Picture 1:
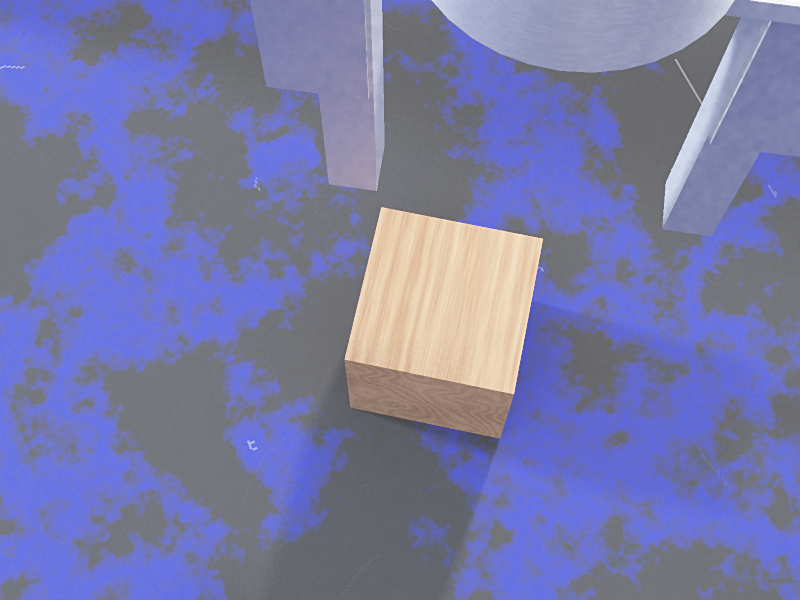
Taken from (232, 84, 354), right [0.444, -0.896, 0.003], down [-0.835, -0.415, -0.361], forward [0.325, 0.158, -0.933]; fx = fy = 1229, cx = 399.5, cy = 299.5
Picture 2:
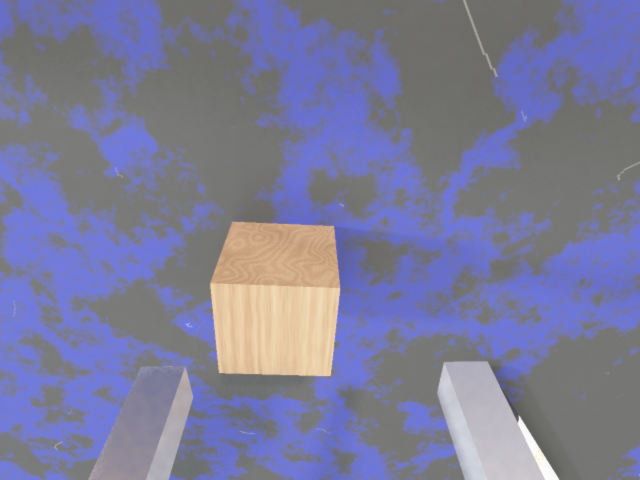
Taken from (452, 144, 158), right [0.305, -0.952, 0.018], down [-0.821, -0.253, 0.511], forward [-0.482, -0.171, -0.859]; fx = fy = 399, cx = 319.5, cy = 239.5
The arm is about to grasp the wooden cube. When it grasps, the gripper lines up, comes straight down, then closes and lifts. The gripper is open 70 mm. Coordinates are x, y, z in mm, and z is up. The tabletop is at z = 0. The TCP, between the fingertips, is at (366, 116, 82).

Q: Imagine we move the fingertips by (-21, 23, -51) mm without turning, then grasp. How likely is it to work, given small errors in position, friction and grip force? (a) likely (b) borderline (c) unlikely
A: b

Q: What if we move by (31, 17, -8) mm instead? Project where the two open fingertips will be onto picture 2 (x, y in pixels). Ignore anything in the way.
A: (148, 260) and (427, 257)

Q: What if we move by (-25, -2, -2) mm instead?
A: (187, 428) and (409, 424)

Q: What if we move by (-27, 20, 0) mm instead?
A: (110, 425) and (342, 421)

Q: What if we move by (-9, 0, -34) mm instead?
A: (210, 321) and (402, 319)
